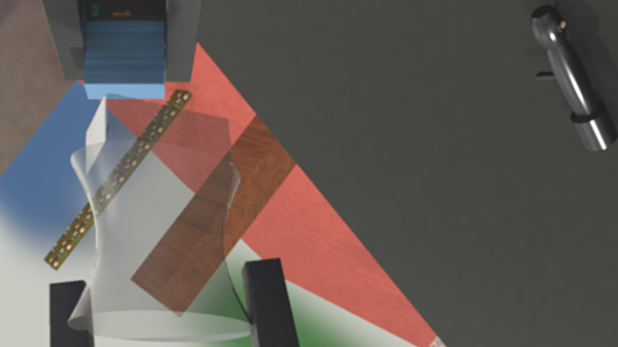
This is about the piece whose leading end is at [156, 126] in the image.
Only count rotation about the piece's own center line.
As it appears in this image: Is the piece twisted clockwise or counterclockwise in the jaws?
Clockwise
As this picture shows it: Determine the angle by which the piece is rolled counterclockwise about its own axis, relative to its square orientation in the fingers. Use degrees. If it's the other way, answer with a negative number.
-25
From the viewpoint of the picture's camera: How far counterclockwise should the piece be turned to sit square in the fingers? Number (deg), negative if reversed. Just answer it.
25
